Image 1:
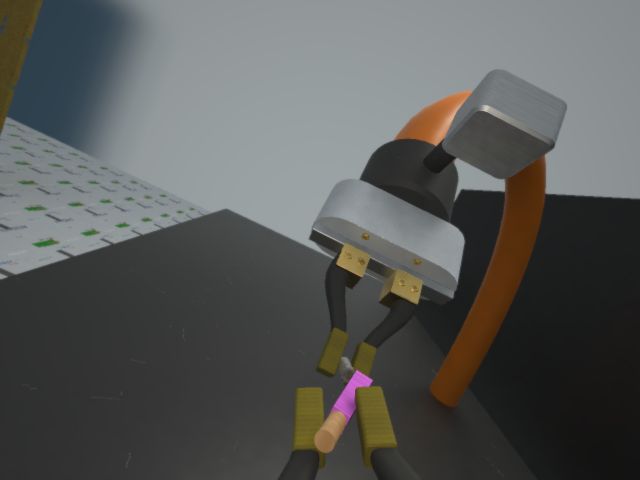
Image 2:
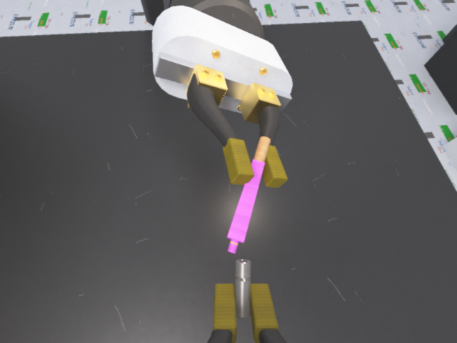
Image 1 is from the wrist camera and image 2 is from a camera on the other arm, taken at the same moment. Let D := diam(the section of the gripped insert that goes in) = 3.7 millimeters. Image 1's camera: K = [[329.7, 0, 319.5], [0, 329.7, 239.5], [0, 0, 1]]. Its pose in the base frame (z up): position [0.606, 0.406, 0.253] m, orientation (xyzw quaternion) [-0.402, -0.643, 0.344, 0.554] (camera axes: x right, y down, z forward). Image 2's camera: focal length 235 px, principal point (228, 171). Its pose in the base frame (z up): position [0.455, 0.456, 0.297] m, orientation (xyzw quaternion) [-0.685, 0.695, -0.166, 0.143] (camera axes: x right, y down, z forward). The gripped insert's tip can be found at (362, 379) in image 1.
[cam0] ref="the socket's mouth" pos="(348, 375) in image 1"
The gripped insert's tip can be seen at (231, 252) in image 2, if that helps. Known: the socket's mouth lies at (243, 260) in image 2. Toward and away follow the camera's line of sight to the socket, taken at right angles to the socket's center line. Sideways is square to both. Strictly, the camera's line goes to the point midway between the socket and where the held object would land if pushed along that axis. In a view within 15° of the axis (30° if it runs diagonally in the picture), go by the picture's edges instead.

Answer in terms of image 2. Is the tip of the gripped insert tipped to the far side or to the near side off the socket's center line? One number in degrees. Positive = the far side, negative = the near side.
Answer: -10
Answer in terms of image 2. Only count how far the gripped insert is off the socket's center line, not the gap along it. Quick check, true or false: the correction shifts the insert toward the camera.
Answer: False
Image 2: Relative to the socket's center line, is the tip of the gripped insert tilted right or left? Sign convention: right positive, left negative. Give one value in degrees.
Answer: -16
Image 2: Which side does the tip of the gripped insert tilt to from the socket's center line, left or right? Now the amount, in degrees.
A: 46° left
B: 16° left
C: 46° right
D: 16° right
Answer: B
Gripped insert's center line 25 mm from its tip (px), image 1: (351, 398)
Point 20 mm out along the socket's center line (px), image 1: (353, 389)
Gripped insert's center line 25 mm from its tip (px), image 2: (246, 200)
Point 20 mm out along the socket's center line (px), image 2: (243, 216)
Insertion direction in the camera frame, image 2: [-0.02, 0.99, -0.16]
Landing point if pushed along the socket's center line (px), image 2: (231, 261)
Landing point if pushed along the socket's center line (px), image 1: (361, 377)
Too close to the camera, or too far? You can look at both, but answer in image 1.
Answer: Too far.
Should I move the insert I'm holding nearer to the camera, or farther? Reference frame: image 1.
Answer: I should move it nearer.
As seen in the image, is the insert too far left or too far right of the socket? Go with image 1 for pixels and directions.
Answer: Too far right
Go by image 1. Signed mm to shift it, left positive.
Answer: 5 mm
